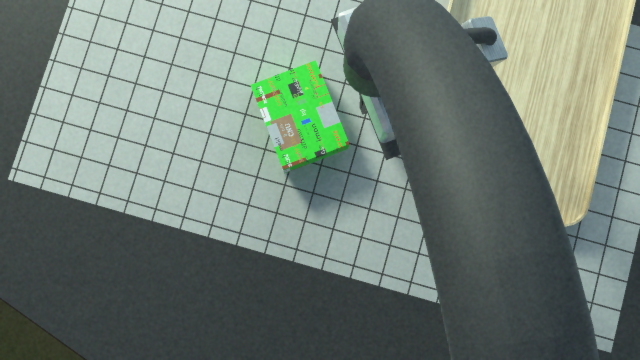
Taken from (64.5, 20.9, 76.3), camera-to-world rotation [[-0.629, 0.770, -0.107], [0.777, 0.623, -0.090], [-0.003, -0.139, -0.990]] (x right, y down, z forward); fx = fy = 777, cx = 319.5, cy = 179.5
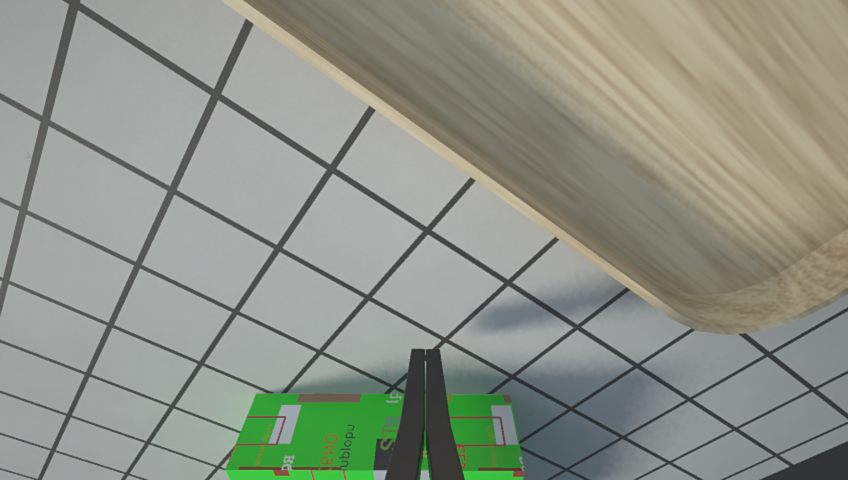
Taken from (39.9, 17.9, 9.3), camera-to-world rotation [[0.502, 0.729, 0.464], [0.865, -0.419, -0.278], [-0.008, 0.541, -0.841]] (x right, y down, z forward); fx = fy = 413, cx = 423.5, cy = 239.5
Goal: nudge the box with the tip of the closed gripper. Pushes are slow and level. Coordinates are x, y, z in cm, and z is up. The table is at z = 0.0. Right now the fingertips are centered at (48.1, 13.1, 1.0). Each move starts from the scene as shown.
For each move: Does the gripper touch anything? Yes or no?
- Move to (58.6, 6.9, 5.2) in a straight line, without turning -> Yes
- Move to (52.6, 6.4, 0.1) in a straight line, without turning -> Yes
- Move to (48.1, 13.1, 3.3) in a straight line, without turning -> No
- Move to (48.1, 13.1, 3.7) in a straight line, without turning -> No
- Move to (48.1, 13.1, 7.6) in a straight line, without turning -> No
